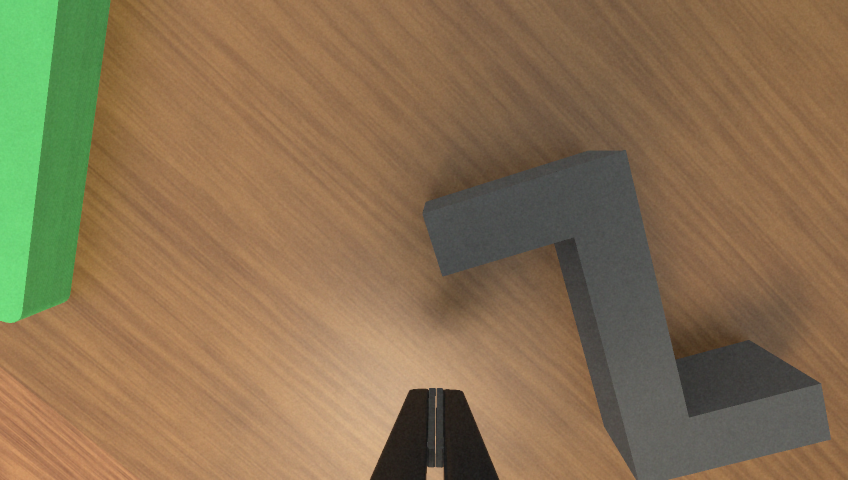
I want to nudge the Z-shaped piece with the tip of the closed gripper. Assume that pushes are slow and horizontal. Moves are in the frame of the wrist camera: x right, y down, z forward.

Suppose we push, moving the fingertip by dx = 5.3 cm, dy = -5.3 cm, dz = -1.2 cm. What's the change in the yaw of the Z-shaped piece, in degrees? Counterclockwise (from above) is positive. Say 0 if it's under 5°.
-19

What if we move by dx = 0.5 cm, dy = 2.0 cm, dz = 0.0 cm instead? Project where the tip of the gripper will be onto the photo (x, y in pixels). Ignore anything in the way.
(450, 461)

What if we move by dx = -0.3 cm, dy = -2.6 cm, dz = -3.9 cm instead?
(429, 342)

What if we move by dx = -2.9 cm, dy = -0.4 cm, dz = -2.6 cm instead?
(327, 416)

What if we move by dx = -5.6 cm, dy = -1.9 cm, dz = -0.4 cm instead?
(252, 337)
